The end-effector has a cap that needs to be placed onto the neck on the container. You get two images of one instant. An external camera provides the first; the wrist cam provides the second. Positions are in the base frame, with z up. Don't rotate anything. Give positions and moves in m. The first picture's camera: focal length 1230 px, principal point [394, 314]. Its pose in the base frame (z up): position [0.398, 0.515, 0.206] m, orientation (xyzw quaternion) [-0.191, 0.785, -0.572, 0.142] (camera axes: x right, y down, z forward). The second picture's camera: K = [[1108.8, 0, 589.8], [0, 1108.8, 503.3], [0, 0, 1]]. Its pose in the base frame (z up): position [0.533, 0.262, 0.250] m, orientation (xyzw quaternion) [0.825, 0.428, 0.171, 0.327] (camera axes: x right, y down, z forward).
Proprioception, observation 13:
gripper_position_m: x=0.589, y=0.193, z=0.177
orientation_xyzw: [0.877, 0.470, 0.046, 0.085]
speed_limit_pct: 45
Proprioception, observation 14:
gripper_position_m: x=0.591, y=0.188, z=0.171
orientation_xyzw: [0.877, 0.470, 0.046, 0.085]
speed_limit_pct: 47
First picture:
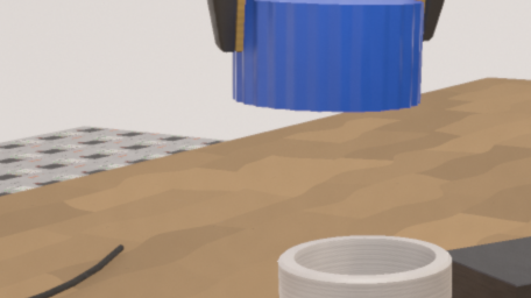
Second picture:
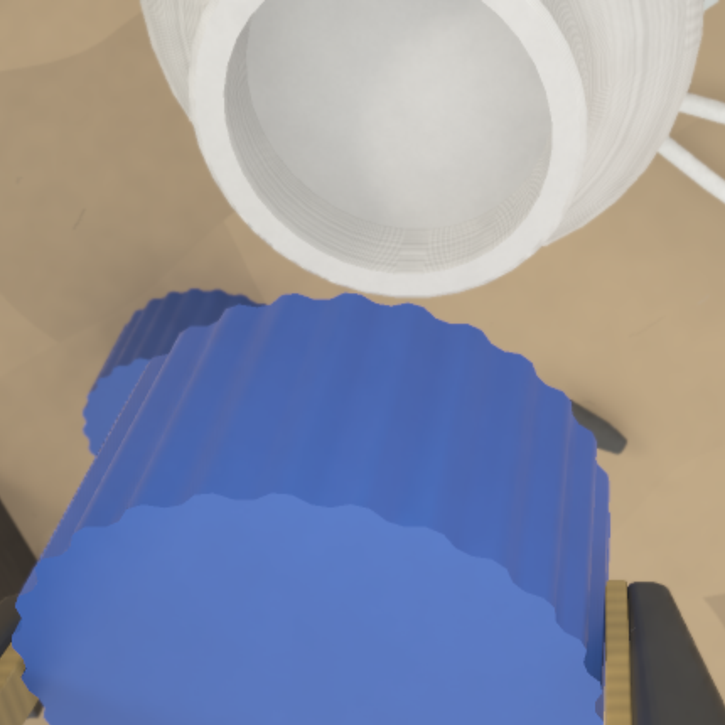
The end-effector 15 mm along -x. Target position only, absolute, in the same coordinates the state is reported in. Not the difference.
x=0.576, y=0.188, z=0.171
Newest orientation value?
[0.877, 0.470, 0.046, 0.085]
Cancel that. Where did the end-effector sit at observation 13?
x=0.589, y=0.193, z=0.177
